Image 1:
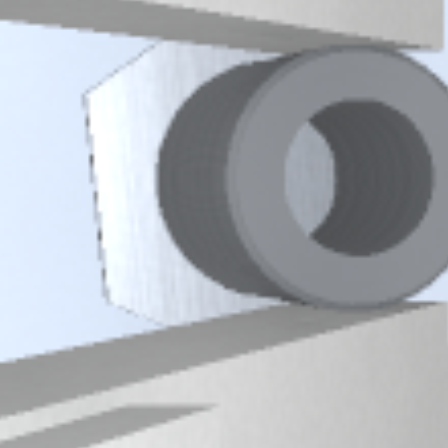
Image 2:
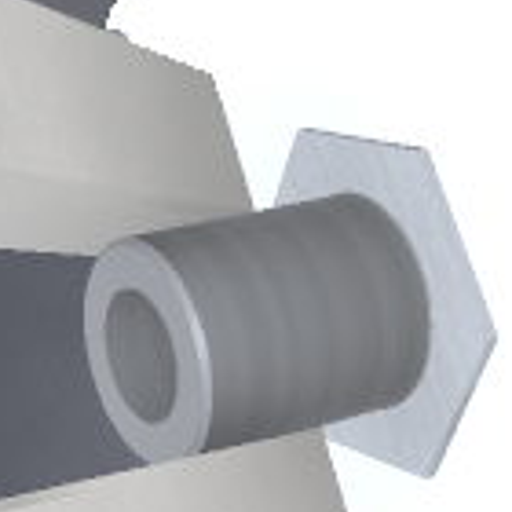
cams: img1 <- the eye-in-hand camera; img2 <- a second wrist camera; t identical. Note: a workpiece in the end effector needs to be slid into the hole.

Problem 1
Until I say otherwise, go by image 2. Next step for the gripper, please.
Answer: It's lined up and straight, so guide it straight in.
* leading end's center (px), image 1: (272, 178)
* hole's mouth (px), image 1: (271, 178)
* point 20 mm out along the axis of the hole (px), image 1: (344, 179)
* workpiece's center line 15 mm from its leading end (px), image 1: (327, 178)
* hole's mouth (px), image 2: (359, 301)
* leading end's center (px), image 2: (357, 302)
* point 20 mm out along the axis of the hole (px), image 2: (171, 346)
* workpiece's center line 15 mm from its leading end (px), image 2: (218, 336)
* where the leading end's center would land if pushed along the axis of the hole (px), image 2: (360, 301)
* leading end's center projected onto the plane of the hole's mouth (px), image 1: (271, 178)
